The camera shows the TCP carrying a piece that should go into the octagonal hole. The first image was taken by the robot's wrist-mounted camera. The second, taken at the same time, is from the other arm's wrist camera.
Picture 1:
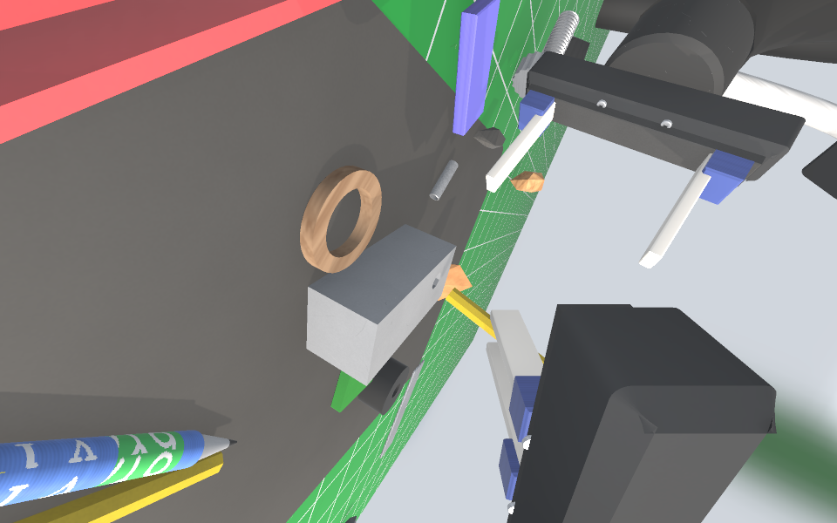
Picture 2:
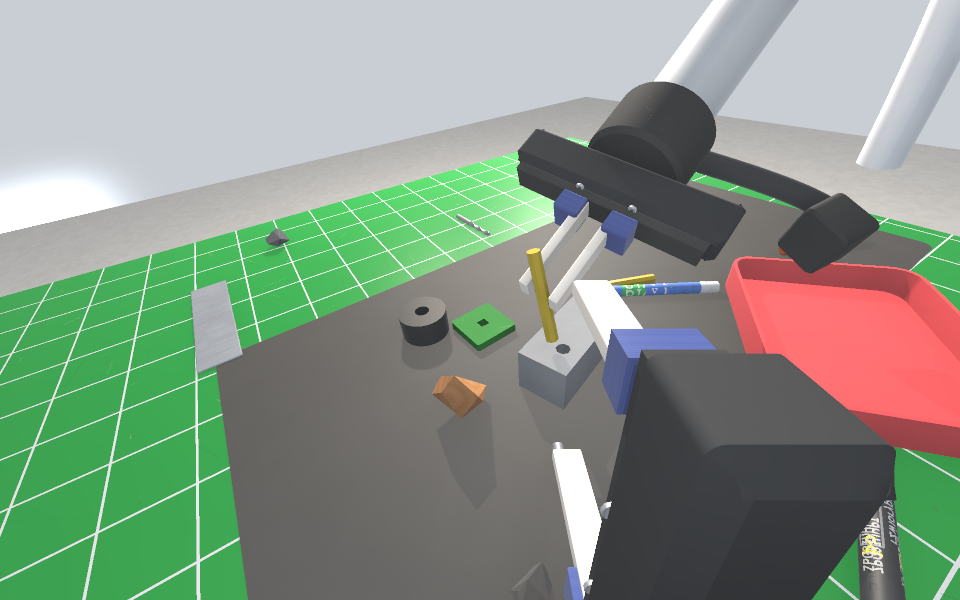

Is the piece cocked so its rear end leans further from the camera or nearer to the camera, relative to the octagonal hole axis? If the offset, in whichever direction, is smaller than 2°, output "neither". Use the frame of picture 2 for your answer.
Further
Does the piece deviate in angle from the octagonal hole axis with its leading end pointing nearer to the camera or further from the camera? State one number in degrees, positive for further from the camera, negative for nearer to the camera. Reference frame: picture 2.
-9
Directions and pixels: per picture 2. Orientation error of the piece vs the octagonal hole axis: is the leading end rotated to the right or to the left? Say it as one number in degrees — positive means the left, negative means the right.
-12
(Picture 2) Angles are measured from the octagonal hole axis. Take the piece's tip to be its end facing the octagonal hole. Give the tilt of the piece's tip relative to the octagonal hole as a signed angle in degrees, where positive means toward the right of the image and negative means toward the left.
+12°
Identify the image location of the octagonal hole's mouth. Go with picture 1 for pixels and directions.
(436, 280)
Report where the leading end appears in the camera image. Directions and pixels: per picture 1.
(449, 293)
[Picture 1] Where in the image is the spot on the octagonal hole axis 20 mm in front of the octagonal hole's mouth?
(473, 298)
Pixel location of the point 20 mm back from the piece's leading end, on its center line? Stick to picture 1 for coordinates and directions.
(482, 318)
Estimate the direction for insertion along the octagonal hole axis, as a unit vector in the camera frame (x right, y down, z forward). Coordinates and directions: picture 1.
[-0.87, -0.40, 0.30]
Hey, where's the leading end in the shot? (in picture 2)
(552, 339)
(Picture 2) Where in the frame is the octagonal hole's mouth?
(563, 348)
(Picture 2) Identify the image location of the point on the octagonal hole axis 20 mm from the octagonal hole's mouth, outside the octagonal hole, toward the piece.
(564, 324)
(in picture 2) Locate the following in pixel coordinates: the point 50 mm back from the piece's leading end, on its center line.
(536, 264)
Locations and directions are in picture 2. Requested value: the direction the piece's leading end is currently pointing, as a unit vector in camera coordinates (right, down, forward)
[0.26, 0.87, 0.42]
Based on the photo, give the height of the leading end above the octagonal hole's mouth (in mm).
7.6 mm
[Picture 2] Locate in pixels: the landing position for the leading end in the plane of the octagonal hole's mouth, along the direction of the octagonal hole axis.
(551, 348)
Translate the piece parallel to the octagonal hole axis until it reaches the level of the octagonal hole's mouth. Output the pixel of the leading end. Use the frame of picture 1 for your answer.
(436, 287)
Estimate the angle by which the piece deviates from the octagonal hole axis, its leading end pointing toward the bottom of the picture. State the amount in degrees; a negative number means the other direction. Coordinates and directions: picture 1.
-13
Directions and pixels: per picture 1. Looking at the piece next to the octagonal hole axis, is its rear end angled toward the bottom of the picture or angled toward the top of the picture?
Down
